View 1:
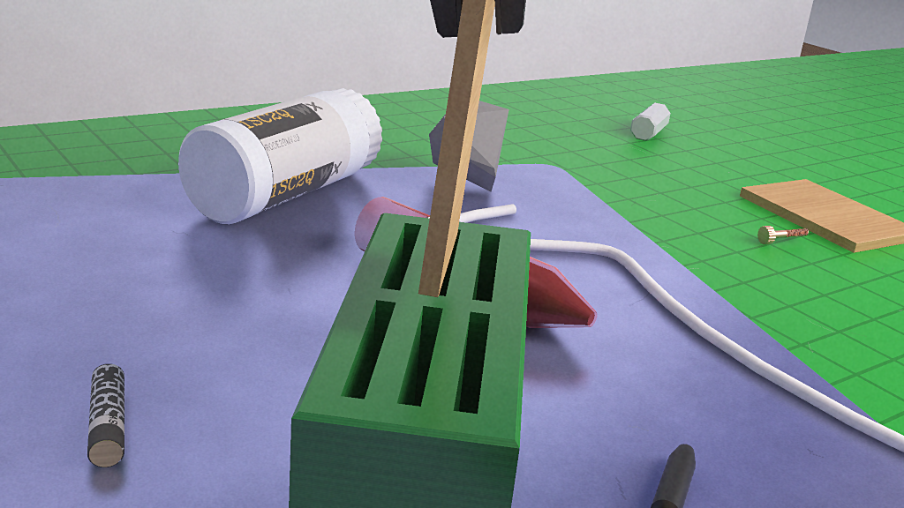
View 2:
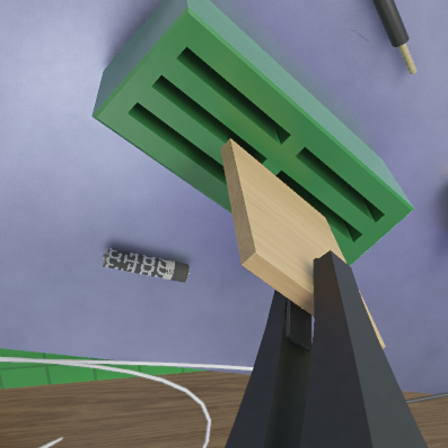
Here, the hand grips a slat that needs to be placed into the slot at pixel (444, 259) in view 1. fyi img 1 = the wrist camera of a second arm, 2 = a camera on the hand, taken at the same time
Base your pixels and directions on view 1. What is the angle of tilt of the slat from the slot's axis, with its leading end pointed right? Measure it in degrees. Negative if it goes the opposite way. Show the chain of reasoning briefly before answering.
Leading end at (439, 261)
50 mm back along its center line: (465, 97)
If it were straight, that would be at (454, 99)
The difference has a component of 10.5 px right
At about 3.58 px/mm, that's 10.5 / 3.58 = 2.9 mm
Its back end leans asin(2.9 / 50) = 3° that way, so its leading end points left
So: -3
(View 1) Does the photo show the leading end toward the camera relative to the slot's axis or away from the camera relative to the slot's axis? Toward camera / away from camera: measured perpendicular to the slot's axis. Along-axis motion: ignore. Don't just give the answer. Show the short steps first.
View 1: leading end at (439, 261), slot at (444, 259)
View 2: leading end at (275, 184), slot at (212, 124)
Let g be the gap along the axis, d the offset away from view 1's camera, and s the offset to the right in view 1
s ≈ -1.7 mm
In view 1 it looks -0.9 mm out along the axis: 0.91 g + 0.41 d = -0.9
In view 2 it looks 27.1 mm out along the axis: 0.41 g - 0.65 d - 0.64 s = 27.1
Solving: g = 13.3 mm, d = -31.6 mm
So: Toward
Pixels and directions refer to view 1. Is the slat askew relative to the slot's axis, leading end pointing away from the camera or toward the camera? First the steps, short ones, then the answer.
If it were straight, the slat would be seen about 65° from end-on
It's seen about 69° from end-on
Its back end leans 69 - 65 = 4° away from the camera, so its leading end points toward the camera
So: Toward
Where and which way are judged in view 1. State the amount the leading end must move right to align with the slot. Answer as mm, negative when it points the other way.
1.7
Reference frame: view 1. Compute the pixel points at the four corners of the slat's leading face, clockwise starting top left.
(440, 231), (457, 234), (438, 297), (418, 294)
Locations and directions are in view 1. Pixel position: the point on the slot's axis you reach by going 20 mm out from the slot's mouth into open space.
(450, 203)
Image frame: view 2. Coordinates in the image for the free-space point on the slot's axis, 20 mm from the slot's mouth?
(216, 146)
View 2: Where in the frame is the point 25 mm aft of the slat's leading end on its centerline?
(285, 213)
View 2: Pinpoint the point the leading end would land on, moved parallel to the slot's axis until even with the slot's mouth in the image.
(270, 169)
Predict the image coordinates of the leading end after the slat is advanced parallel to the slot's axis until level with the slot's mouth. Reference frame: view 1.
(435, 301)
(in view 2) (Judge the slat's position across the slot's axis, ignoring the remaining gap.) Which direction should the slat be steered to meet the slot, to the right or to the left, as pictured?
It should be steered to the left.
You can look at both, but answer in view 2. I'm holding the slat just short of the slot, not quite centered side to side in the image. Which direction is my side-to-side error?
Rightward.
